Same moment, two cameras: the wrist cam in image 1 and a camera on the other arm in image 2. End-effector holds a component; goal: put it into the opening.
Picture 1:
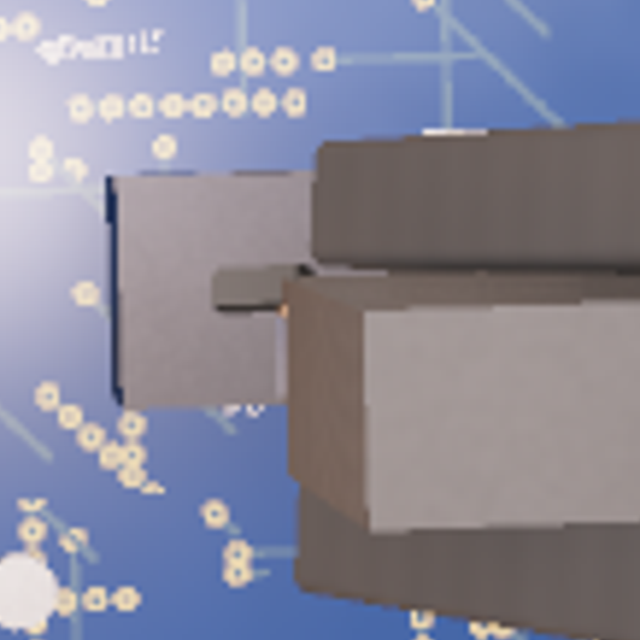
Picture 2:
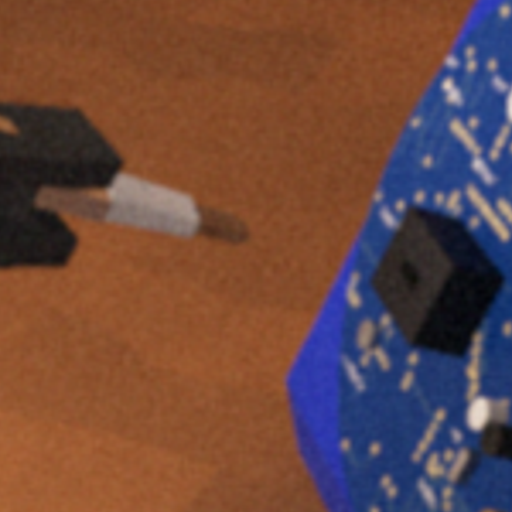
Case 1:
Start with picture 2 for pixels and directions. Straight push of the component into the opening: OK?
Yes. It's lined up and straight, so guide it straight in.
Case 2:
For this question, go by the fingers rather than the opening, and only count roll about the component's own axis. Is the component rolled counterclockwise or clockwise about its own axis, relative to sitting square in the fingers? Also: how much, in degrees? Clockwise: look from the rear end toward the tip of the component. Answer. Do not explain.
Counterclockwise, 4.9 degrees
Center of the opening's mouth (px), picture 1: [264, 289]
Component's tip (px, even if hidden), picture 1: [330, 318]
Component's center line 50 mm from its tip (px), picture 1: [526, 405]
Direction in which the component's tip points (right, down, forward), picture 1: [-0.05, -0.02, 1.00]
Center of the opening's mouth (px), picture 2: [409, 273]
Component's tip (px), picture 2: [245, 231]
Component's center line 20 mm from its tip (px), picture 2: [124, 199]
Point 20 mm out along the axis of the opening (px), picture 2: [300, 245]
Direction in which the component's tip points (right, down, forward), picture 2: [0.82, 0.27, 0.50]
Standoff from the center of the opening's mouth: 30 mm
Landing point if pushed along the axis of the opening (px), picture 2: [408, 274]
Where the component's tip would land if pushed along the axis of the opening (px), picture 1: [265, 290]
